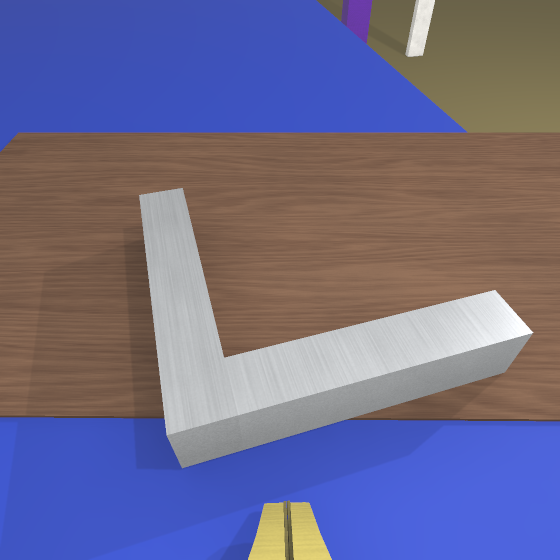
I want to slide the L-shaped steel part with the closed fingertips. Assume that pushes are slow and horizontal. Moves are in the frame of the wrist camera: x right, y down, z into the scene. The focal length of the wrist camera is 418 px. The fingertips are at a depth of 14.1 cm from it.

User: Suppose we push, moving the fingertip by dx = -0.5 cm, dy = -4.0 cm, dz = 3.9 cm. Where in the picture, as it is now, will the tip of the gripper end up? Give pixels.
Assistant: [274, 367]

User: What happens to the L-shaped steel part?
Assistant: It slides along with almost no turn.
